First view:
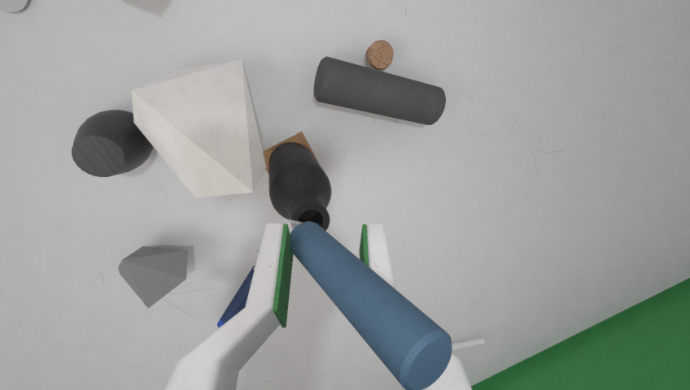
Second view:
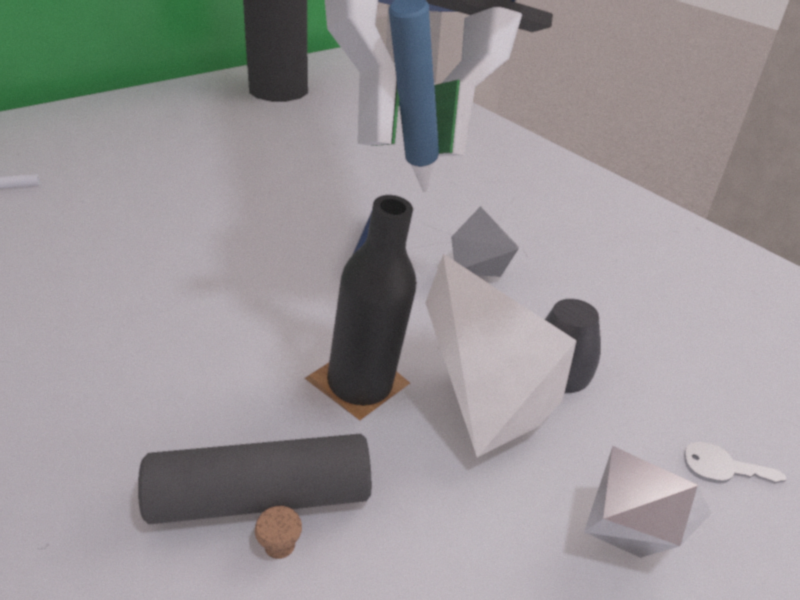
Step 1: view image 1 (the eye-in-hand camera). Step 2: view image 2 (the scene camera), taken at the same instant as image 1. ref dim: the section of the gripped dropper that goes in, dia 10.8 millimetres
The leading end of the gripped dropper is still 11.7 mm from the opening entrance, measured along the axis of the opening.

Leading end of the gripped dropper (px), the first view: (288, 221)
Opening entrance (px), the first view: (310, 221)
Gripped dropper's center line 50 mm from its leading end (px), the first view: (350, 284)
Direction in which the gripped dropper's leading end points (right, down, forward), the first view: [-0.49, -0.27, 0.83]
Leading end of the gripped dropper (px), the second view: (425, 190)
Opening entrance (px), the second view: (393, 206)
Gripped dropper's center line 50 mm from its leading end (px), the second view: (415, 85)
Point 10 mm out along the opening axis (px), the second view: (396, 187)
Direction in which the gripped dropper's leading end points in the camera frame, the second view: [0.10, 0.64, 0.76]
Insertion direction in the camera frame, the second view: [-0.16, 0.72, 0.68]
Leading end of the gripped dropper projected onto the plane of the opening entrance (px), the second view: (420, 212)
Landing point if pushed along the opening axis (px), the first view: (287, 211)

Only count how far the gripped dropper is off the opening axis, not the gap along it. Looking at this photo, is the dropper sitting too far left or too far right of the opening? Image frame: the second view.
It's sitting too far right.

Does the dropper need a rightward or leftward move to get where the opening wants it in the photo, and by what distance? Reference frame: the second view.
Leftward, 12 mm

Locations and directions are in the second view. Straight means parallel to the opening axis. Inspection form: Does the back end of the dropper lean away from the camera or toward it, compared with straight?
The back end leans 8° toward the camera.

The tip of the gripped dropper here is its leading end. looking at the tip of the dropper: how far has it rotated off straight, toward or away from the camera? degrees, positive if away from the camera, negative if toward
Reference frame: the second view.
+8°

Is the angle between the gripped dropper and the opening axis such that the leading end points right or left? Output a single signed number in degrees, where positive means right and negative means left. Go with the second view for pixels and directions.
14
